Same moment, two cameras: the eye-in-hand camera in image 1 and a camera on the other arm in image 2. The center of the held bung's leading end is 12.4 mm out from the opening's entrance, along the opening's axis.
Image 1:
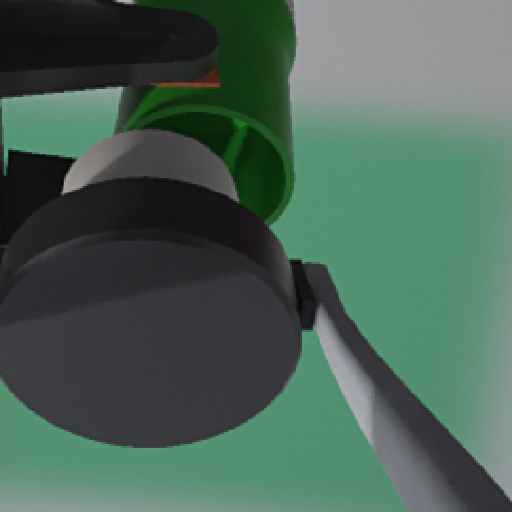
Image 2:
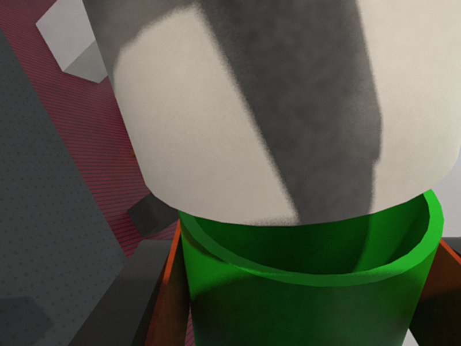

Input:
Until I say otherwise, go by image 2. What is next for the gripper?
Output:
Tilt the held bung's tail end 7 degrees right and 3 degrees to the near side, pivoting on its leading end. Shift the held bung 2.3 mm right and 9.5 mm to the far side. Then guide it straight in.
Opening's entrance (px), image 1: [199, 181]
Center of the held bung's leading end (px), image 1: [149, 203]
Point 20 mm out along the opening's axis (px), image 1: [193, 256]
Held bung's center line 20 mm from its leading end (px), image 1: [146, 278]
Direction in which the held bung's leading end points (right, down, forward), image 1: [0.06, -0.55, 0.83]
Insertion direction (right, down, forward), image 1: [0.13, -0.64, 0.76]
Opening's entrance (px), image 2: [302, 188]
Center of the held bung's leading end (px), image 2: [287, 138]
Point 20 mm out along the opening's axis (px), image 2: [316, 46]
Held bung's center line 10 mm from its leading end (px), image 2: [280, 41]
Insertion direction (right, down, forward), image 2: [0.02, 0.86, 0.52]
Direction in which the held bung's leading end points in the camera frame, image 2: [0.14, 0.88, 0.45]
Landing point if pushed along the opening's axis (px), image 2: [282, 228]
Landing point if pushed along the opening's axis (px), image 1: [155, 159]

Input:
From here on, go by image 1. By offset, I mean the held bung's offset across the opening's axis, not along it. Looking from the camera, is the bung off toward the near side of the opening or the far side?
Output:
Near side
